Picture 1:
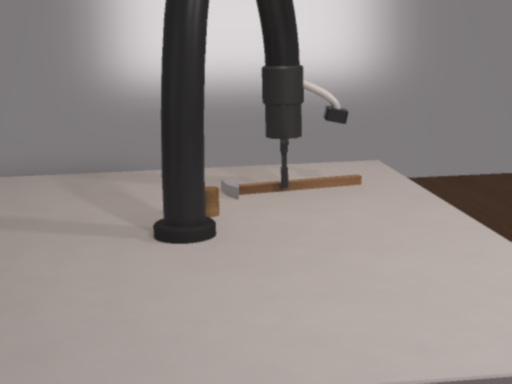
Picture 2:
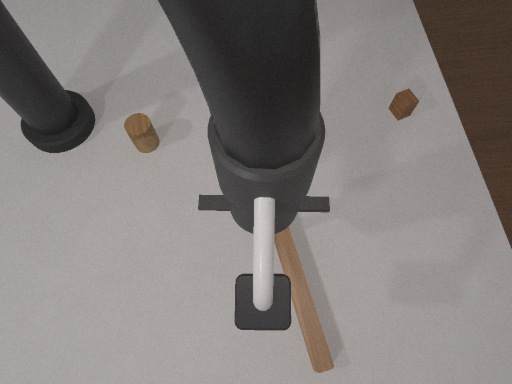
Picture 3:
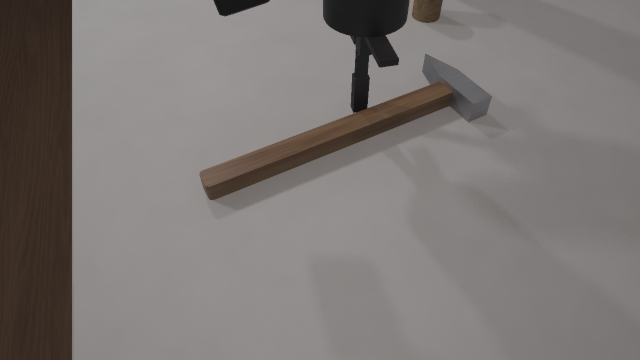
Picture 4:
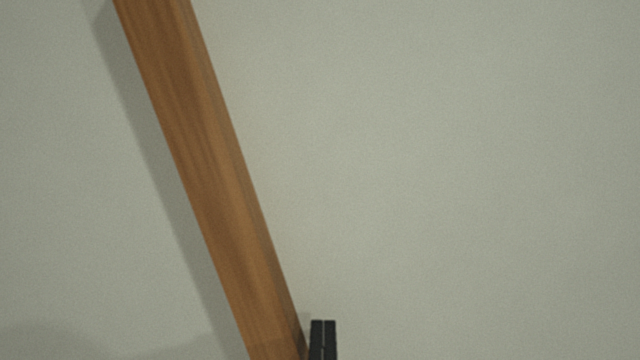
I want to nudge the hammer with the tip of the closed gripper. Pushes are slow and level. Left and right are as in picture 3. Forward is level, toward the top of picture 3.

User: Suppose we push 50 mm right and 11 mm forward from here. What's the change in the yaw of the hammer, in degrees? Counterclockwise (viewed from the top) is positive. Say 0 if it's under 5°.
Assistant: 12
